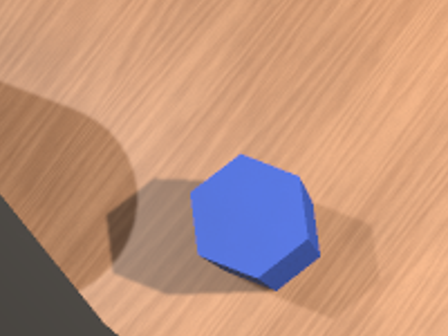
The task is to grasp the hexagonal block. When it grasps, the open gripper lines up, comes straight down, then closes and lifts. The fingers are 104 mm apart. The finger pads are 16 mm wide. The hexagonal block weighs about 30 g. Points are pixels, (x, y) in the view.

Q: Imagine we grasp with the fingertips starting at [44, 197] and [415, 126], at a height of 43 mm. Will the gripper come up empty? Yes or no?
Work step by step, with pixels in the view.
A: Way in: clear.
Between the pads: nothing. They close 3 mm short of it.
Answer: Yes
